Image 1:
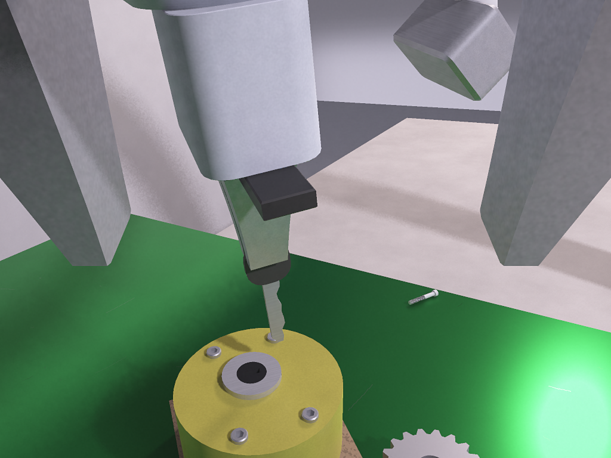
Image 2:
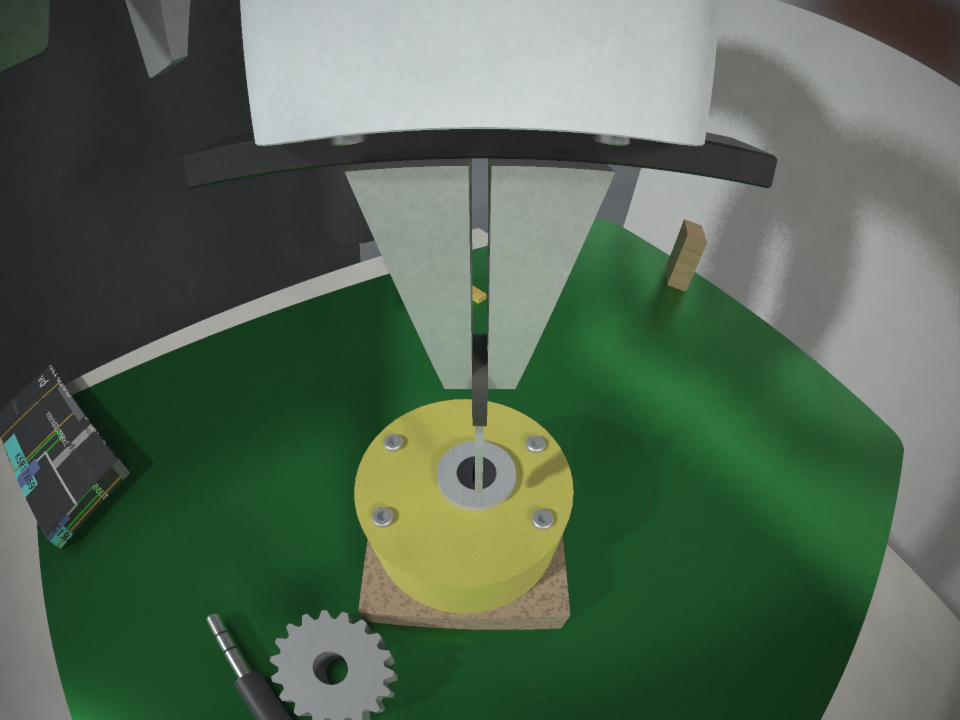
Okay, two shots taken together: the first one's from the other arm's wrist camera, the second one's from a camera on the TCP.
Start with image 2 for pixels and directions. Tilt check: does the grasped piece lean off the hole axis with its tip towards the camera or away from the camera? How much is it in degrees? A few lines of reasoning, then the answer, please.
Tip at [478, 489]
50 mm back along its center line: [480, 346]
If it were straight, that would be at [480, 361]
The difference has a component of 15.3 px away from the camera
At about 3.42 px/mm, that's 15.3 / 3.42 = 4.5 mm
Its back end leans asin(4.5 / 50) = 5° that way, so its tip points towards the camera
So: 5 deg towards

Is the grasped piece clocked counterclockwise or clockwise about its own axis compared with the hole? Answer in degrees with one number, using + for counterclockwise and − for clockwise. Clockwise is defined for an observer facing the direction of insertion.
0

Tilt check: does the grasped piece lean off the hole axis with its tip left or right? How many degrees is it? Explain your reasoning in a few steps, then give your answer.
Tip at [478, 489]
50 mm back along its center line: [480, 346]
If it were straight, that would be at [480, 361]
The difference has a component of 0.6 px left
At about 5.05 px/mm, that's 0.6 / 5.05 = 0.1 mm
Its back end leans asin(0.1 / 50) = 0° that way
So: 0 deg

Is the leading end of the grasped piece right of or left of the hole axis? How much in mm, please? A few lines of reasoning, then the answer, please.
Tip at [478, 489], hole at [476, 472]
Gap along the axis ≈ 13.9 mm
Pushed straight in, it lands at [478, 510]
Its miss has a component of 2.1 px right
Scale that way ≈ 3.14 px/mm
Offset = 2.1 / 3.14 = 0.7 mm
So: 0.7 mm right

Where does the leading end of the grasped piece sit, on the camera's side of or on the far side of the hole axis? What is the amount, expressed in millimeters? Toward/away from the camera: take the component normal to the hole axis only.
14.1 mm to the camera's side

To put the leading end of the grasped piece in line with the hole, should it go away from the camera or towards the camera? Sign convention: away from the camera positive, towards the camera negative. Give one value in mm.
+14.1
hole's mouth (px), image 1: [251, 372]
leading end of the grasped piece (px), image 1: [280, 339]
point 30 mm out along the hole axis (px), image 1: [246, 318]
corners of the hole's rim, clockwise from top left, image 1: [242, 372], [259, 368], [260, 372], [243, 376]
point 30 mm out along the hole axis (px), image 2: [477, 415]
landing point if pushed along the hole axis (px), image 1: [281, 363]

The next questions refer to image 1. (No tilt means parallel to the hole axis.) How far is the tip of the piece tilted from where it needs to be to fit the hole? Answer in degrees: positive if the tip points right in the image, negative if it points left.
+5°
